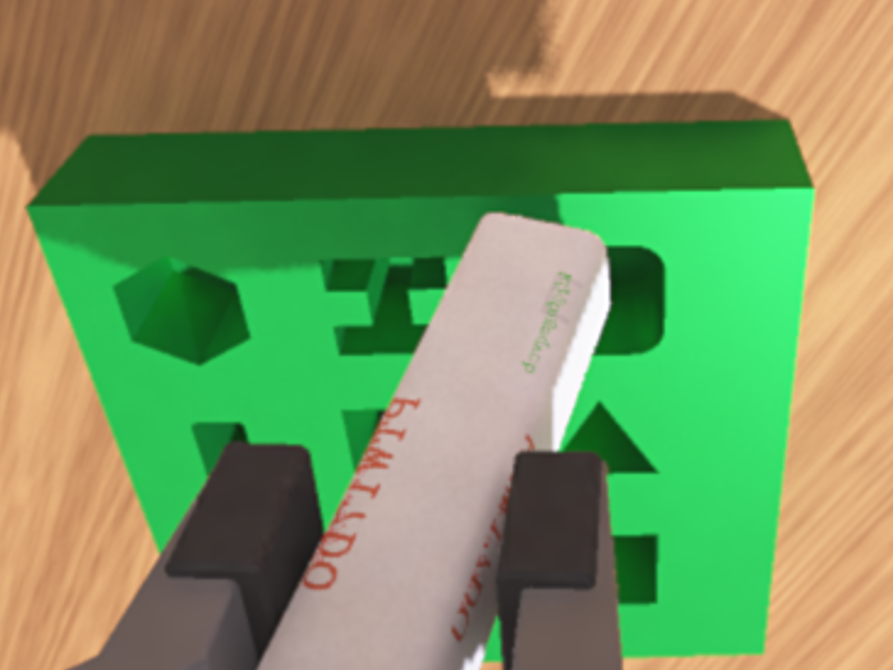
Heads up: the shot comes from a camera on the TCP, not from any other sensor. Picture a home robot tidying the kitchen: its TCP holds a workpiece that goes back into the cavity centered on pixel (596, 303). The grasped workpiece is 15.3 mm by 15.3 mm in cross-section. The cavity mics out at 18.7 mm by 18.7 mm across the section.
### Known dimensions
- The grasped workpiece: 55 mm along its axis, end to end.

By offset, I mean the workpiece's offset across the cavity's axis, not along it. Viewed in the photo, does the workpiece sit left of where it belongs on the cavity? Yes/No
Yes

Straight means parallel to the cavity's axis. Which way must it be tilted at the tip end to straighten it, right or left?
left

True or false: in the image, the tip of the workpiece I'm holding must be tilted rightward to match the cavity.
False

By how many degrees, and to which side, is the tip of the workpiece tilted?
17° to the right

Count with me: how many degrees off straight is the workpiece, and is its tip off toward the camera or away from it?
16 degrees, toward the camera.

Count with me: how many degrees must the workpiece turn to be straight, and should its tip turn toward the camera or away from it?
16 degrees, away from the camera.

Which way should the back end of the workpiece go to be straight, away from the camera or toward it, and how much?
Toward the camera, 16 degrees.

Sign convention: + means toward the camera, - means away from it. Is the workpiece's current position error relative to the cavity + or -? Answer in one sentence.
The error is +.

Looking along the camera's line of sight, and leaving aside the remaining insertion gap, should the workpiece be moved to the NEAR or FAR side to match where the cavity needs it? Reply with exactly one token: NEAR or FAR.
FAR
